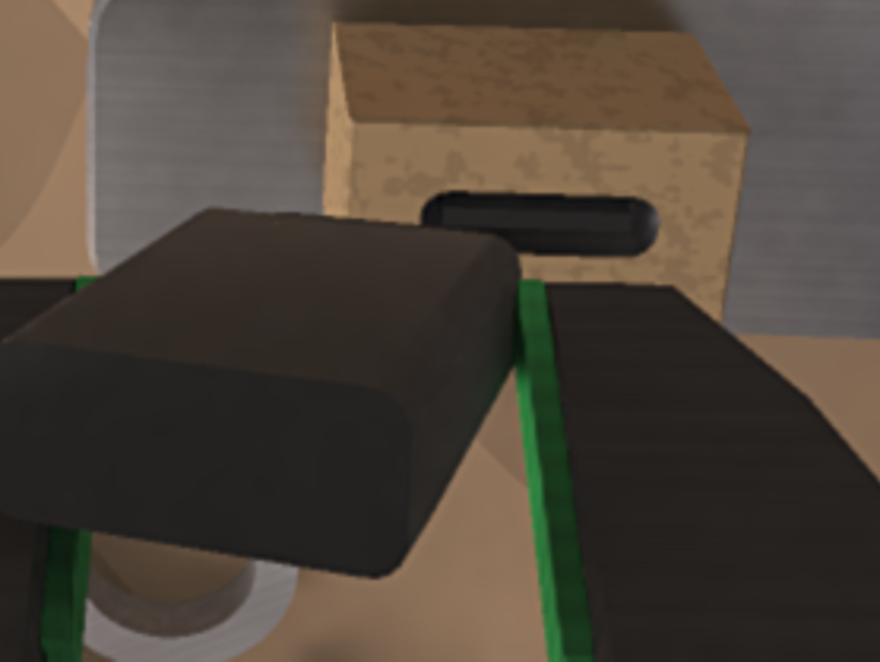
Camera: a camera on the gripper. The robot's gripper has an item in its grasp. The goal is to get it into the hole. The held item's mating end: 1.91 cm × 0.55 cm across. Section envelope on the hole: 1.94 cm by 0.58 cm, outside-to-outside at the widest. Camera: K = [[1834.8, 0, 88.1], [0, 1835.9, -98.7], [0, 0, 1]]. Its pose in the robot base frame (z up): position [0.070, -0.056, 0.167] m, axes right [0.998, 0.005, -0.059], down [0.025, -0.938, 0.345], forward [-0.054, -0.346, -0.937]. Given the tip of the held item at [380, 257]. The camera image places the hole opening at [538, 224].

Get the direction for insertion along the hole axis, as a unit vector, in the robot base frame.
[0.00, 0.00, -1.00]

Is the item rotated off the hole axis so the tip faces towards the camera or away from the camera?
away

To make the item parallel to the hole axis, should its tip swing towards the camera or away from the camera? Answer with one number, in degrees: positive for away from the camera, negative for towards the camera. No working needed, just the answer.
-21

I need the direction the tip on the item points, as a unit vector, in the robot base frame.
[0.32, -0.28, -0.91]

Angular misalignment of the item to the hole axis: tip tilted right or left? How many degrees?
13 degrees right

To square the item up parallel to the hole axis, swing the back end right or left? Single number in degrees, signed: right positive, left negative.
13

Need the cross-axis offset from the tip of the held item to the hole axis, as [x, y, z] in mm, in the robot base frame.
[14.5, -5.7, 0.0]

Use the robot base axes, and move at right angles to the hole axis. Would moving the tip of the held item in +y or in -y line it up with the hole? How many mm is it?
5.7 mm -y

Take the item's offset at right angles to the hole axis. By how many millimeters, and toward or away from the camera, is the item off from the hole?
9.6 mm toward the camera.

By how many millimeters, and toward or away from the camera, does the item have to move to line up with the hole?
9.6 mm away from the camera.

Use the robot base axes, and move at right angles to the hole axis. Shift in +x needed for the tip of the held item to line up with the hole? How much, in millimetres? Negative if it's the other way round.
14.5

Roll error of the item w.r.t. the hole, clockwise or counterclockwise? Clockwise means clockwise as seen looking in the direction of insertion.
counterclockwise
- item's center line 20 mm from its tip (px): [309, 329]
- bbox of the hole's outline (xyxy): [420, 190, 658, 258]
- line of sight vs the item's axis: 18 degrees
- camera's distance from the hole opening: 15.6 cm
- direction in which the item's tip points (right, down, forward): [0.37, -0.05, 0.93]
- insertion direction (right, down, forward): [0.06, -0.35, 0.94]
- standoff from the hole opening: 15.5 mm
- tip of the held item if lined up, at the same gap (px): [574, 331]
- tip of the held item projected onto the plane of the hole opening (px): [363, 156]
